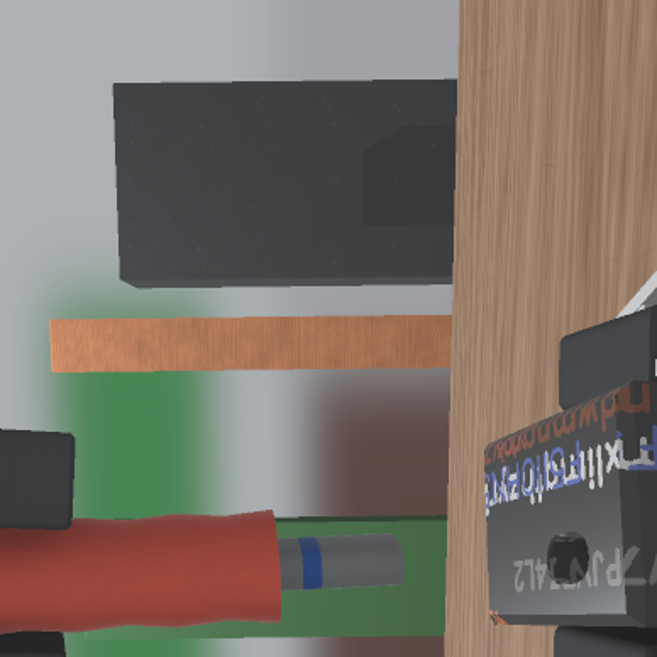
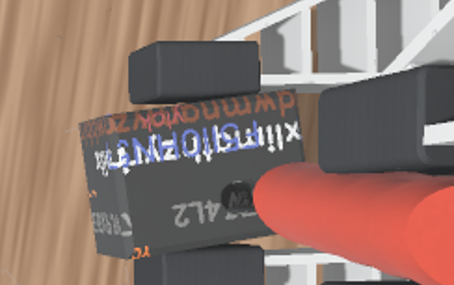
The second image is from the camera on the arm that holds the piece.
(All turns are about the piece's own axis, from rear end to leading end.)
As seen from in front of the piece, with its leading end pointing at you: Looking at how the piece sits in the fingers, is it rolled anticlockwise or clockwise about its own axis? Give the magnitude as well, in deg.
anticlockwise, 14°

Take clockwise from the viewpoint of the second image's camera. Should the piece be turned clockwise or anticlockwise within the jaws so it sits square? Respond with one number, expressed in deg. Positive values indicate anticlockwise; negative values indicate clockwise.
14

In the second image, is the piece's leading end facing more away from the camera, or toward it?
away

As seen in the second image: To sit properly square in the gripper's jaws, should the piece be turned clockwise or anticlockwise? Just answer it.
anticlockwise
